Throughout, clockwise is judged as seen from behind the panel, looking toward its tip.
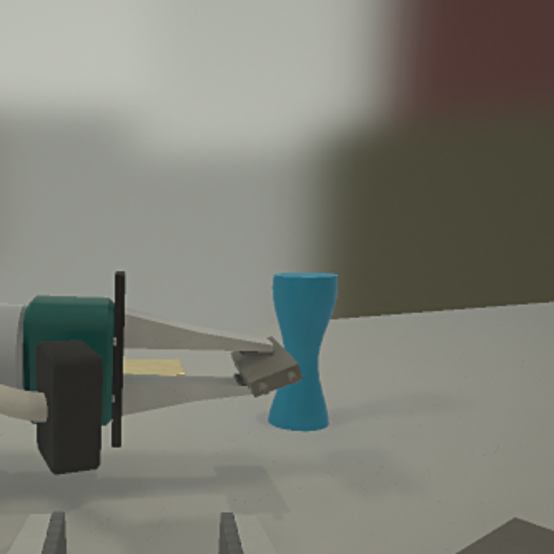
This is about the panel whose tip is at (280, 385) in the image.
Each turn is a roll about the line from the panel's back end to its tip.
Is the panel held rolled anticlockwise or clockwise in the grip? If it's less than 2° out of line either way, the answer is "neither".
Clockwise
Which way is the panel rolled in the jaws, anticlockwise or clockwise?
Clockwise
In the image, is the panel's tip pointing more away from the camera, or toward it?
Toward
